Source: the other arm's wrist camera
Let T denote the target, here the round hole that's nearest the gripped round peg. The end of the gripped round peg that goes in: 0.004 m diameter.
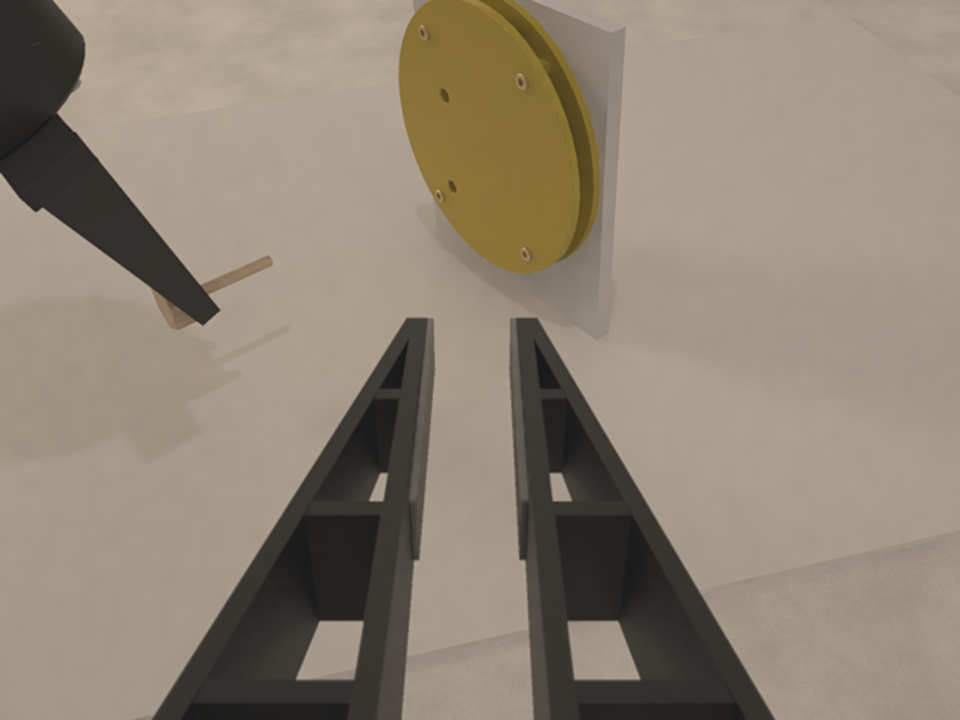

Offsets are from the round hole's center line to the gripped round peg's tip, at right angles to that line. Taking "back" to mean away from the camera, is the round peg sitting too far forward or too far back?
too far back
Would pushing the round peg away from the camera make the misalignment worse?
Yes
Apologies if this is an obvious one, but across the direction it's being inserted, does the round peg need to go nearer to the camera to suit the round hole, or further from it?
nearer
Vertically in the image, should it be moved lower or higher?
Lower
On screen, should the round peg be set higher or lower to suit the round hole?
lower
